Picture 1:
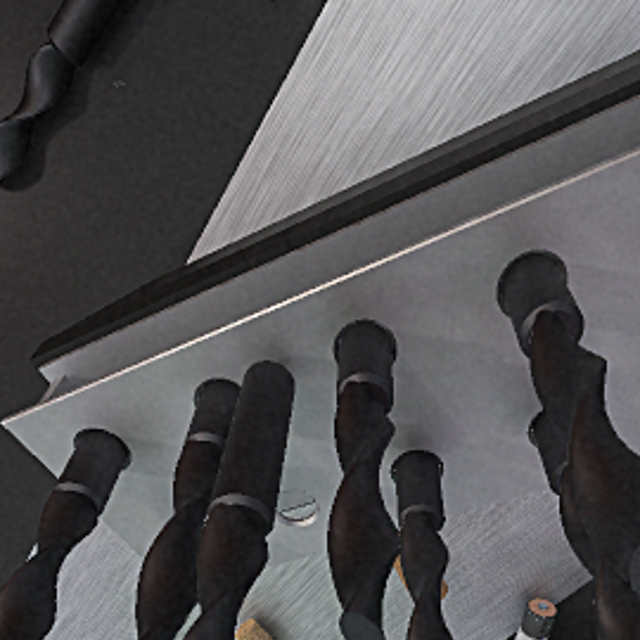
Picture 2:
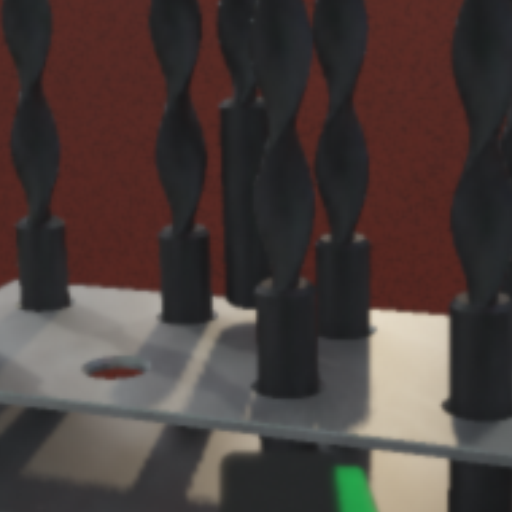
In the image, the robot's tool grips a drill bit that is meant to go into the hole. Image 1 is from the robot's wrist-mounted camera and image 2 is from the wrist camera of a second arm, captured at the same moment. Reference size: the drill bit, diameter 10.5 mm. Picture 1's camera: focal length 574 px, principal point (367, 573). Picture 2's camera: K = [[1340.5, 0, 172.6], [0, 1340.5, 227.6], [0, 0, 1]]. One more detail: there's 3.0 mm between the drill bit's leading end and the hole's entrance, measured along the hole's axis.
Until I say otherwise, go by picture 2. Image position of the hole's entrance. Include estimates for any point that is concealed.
(116, 367)

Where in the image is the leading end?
(251, 303)

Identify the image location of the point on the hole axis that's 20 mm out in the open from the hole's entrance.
(110, 261)

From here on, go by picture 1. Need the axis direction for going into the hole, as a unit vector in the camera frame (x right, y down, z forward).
[0.00, -0.76, 0.65]

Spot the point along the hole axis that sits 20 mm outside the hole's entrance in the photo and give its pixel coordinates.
(287, 567)

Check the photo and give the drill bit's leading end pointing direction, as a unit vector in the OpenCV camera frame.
[0.00, -0.76, 0.65]

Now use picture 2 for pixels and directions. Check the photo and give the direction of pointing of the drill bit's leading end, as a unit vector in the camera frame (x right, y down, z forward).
[0.04, 0.97, 0.22]

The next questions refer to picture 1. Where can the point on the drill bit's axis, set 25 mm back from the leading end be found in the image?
(253, 458)

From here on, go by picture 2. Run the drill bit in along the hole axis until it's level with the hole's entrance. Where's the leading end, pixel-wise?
(252, 317)

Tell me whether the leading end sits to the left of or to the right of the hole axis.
right

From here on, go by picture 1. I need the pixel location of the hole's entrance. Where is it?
(294, 508)

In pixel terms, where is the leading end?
(270, 381)

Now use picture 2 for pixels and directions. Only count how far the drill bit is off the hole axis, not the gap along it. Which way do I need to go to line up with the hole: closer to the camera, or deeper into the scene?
Closer to the camera.

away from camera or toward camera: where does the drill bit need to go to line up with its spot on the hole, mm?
toward camera, 27 mm

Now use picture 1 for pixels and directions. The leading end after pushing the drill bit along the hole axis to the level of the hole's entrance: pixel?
(271, 374)

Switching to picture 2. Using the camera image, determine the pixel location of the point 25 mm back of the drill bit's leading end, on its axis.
(248, 182)

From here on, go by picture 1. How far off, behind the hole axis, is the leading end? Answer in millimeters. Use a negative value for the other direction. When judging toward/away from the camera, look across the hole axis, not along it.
-37

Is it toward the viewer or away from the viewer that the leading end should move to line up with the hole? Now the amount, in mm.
37 mm away
